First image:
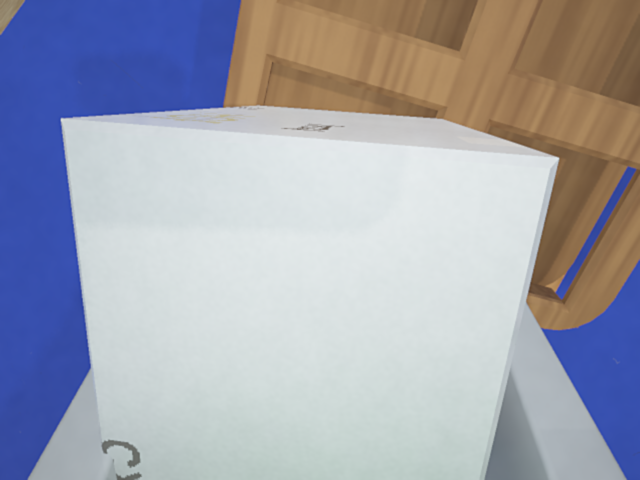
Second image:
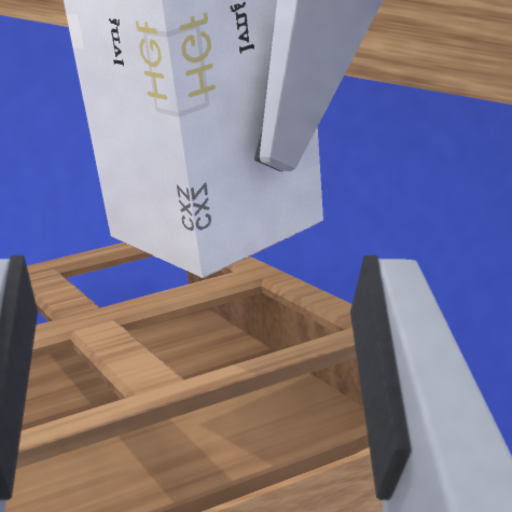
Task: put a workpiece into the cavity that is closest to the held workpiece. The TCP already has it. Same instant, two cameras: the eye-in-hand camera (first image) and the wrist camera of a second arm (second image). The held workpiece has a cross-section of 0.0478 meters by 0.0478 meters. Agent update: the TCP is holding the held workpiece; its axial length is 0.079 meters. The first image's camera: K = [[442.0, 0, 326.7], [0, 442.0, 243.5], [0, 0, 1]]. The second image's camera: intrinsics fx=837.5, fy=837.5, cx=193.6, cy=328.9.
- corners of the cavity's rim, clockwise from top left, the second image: [119, 319], [260, 281], [348, 325], [186, 375]

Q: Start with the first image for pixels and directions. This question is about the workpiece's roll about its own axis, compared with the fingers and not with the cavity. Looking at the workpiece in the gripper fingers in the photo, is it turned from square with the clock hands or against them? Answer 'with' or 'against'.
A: with

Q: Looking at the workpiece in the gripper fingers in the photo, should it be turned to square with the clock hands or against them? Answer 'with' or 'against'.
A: against

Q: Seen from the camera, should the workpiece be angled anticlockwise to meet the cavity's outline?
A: No

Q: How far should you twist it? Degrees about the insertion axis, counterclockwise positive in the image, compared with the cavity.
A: -12
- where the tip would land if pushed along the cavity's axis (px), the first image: [340, 173]
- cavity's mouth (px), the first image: [333, 170]

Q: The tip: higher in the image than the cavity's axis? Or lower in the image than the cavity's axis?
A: lower

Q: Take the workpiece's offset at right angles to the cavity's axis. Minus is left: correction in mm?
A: -2.6 mm
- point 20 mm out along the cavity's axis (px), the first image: [332, 187]
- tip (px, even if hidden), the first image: [341, 201]
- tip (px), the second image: [215, 230]
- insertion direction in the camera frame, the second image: [0.12, 0.92, 0.38]
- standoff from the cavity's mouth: 30.4 mm
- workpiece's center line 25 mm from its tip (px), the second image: [204, 154]
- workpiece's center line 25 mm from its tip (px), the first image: [333, 226]
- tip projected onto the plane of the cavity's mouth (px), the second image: [225, 319]

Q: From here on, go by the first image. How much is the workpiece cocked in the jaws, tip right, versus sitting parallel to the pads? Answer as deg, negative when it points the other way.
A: 6

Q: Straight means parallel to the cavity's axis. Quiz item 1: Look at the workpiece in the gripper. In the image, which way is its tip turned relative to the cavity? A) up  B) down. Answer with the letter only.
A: B

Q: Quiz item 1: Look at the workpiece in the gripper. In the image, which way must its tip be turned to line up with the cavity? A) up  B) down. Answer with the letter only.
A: A
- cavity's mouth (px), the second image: [228, 322]

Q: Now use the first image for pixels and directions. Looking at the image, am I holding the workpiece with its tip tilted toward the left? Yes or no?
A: No

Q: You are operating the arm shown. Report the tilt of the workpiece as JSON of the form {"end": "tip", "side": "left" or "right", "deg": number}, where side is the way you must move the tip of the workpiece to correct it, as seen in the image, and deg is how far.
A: {"end": "tip", "side": "left", "deg": 5}

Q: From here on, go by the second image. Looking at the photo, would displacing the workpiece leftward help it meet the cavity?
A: No

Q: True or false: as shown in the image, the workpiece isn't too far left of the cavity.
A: False
